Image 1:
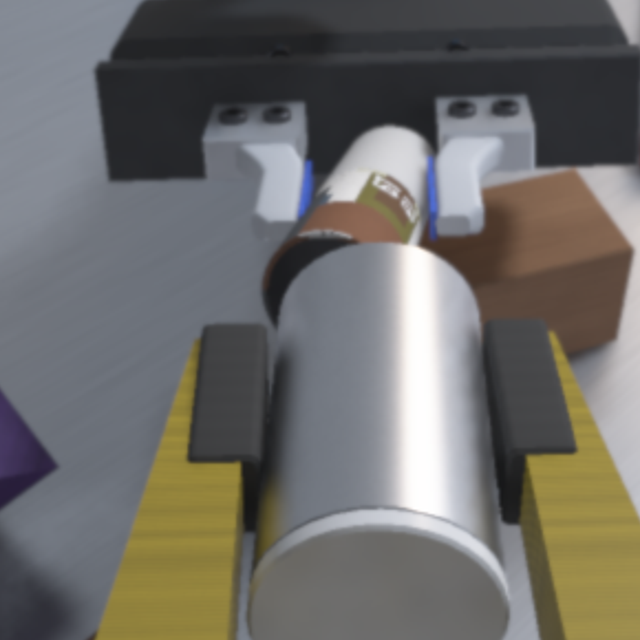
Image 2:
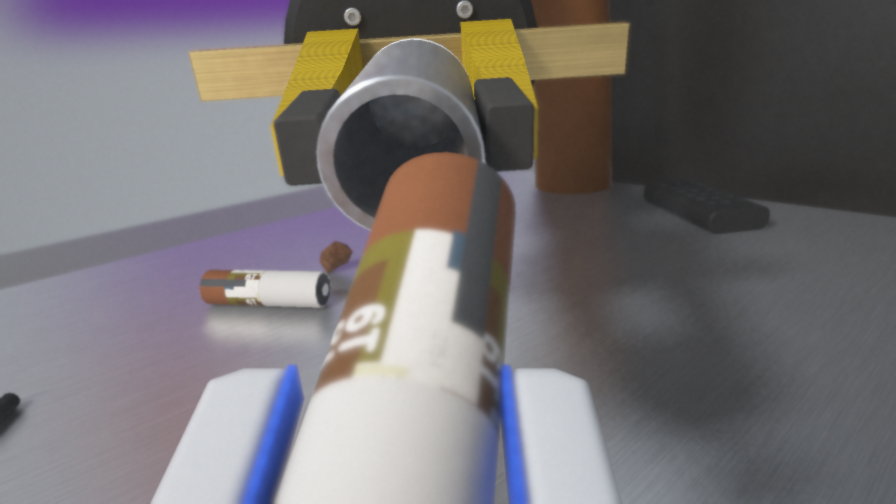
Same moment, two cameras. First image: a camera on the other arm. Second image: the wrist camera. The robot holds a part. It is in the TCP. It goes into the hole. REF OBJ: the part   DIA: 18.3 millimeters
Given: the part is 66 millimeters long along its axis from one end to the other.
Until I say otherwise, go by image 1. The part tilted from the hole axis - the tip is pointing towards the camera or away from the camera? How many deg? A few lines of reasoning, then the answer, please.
Tip at [325, 294]
50 mm back along its center line: [380, 196]
If it were straight, that would be at [337, 117]
The difference has a component of 69.1 px away from the camera
At about 4.95 px/mm, that's 69.1 / 4.95 = 14.0 mm
Its tail end leans asin(14.0 / 50) = 16° that way, so its tip points towards the camera
So: 16° towards
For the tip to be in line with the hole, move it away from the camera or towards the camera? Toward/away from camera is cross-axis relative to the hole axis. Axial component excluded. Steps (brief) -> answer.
Image 1: tip at [325, 294], hole at [379, 322]
Image 2: tip at [449, 206], hole at [400, 162]
Let g be the gap along the axis, d the offset away from image 1's camera, and s the offset to the right in image 1
s ≈ -7.2 mm
In image 1 it looks 3.8 mm out along the axis: 0.62 g - 0.78 d - 0.03 s = 3.8
In image 2 it looks 4.2 mm out along the axis: 0.32 g + 0.89 d + 0.31 s = 4.2
Solving: g = 10.2 mm, d = 3.5 mm
So: towards
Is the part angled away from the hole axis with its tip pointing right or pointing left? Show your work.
Tip at [325, 294]
50 mm back along its center line: [380, 196]
If it were straight, that would be at [337, 117]
The difference has a component of 45.5 px right
At about 5.77 px/mm, that's 45.5 / 5.77 = 7.9 mm
Its tail end leans asin(7.9 / 50) = 9° that way, so its tip points left
So: left
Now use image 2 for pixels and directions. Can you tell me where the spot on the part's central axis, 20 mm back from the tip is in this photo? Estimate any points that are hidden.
[426, 318]
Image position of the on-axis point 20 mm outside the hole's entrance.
[388, 214]
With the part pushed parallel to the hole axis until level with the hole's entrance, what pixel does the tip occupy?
[449, 181]
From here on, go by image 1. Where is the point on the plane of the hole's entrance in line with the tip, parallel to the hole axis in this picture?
[322, 342]
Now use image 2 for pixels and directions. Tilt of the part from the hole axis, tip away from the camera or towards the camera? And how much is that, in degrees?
18° towards
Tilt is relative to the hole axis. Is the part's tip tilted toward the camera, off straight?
Yes.
